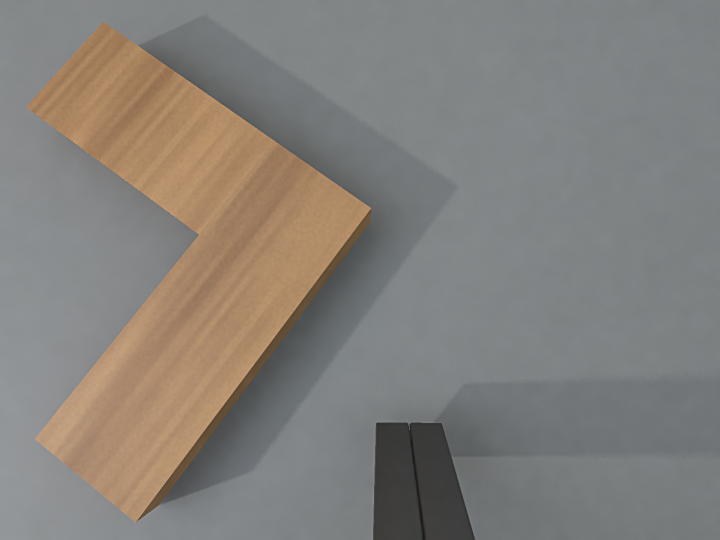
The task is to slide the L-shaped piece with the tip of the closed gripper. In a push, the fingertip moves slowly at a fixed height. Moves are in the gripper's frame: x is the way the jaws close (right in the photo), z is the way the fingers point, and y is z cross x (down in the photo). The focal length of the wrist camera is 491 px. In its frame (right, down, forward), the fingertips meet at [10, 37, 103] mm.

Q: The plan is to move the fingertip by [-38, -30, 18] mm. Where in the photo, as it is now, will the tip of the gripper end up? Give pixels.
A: [234, 282]

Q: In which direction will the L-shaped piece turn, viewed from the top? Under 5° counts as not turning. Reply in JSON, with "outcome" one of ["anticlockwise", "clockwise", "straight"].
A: {"outcome": "straight"}

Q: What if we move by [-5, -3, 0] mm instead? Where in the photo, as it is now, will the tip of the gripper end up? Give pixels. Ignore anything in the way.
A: [386, 437]
